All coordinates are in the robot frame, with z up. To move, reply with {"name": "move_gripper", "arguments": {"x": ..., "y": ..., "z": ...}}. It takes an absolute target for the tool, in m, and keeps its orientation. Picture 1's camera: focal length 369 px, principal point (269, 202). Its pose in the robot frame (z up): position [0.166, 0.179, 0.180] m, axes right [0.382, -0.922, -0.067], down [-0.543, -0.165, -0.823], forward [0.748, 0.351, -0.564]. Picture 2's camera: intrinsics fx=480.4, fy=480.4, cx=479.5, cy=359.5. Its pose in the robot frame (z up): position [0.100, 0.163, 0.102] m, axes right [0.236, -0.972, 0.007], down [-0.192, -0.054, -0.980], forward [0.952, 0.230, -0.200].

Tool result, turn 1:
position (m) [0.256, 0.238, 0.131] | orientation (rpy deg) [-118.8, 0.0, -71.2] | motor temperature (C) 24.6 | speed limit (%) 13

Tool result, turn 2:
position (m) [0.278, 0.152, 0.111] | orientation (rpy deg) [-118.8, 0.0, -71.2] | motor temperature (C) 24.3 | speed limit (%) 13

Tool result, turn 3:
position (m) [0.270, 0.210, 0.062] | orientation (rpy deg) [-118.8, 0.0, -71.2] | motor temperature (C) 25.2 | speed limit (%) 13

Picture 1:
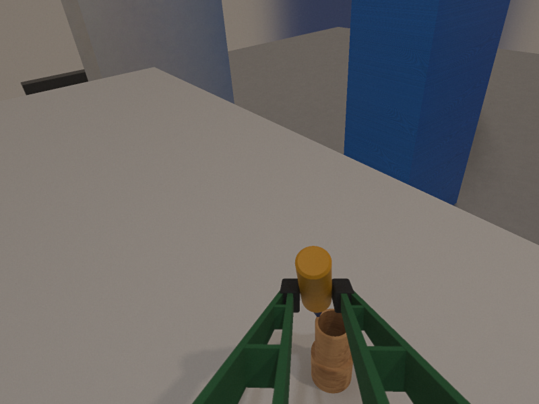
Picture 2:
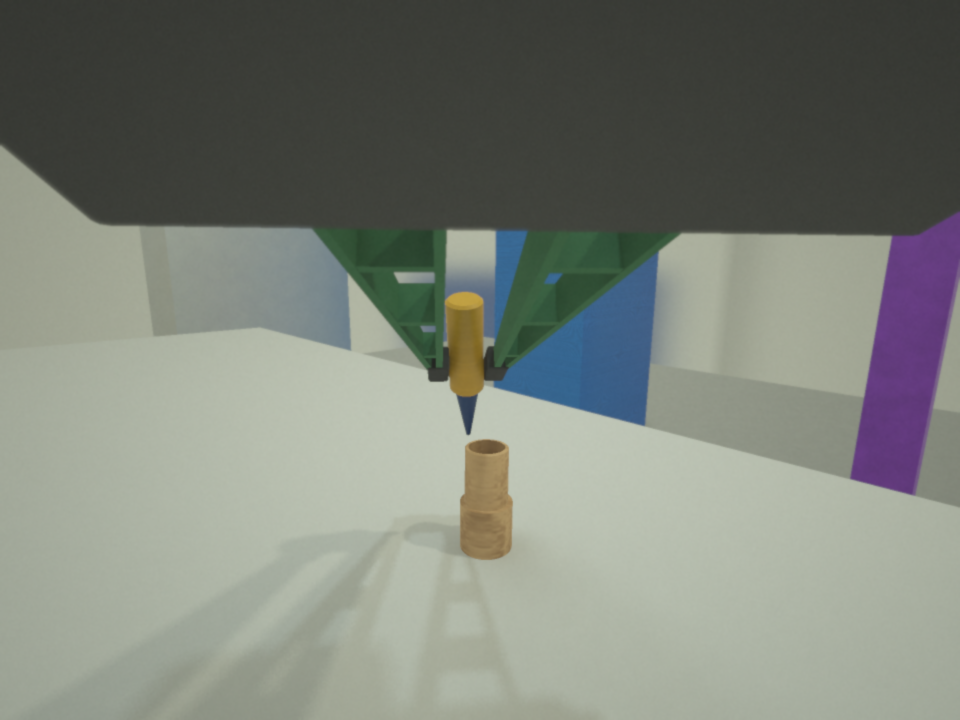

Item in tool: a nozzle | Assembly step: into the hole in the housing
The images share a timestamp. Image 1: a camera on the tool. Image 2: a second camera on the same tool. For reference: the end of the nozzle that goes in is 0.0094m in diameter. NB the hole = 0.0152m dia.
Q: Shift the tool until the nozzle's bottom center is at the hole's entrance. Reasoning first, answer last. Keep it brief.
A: Now at [0.270, 0.210, 0.062]
Move by [0.003, -0.007, -0.006]
x: 0.270 + 0.003 = 0.273
y: 0.210 - 0.007 = 0.203
z: 0.062 - 0.006 = 0.056
=> {"name": "move_gripper", "arguments": {"x": 0.273, "y": 0.203, "z": 0.056}}
